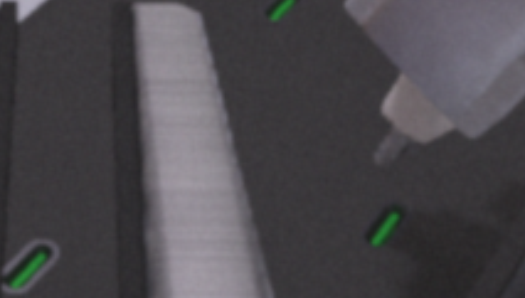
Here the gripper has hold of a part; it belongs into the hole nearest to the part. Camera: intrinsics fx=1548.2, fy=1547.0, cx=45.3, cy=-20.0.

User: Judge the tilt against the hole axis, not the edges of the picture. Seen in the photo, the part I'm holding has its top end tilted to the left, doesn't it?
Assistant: No
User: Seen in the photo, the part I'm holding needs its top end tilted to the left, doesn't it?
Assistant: Yes
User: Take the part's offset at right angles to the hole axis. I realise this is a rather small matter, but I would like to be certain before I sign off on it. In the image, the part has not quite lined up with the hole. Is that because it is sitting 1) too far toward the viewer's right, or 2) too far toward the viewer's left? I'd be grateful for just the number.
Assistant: 2
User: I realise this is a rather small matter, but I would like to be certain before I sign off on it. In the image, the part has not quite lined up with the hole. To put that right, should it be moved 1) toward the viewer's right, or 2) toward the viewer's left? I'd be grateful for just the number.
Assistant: 1
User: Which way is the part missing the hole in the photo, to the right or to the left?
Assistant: It's missing it to the left.
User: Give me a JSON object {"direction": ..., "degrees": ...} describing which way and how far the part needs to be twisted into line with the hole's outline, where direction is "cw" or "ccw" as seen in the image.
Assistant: {"direction": "ccw", "degrees": 11}
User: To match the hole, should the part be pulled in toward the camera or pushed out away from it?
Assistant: Pulled in
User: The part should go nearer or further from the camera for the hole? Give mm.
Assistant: Nearer, 3 mm.
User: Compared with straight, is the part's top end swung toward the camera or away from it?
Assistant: The top end is swung away from the camera.
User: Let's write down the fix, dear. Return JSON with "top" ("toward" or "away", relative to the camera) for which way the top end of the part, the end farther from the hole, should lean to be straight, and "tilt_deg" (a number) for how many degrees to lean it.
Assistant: {"top": "toward", "tilt_deg": 9}
